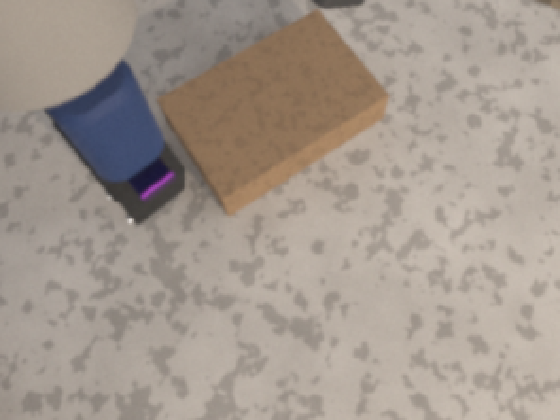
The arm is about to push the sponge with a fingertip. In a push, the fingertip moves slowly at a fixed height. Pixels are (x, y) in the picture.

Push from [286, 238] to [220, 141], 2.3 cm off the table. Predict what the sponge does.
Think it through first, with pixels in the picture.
In the picture, it goes mostly up.
The center of mass is at [274, 109]. Projected to the push's height, it's at [274, 101].
The push's line passes left of the center of mass.
Pushing up, left of the center of mass, turns it clockwise.
Answer: It slides, and turns clockwise by about 25° (seen from above).
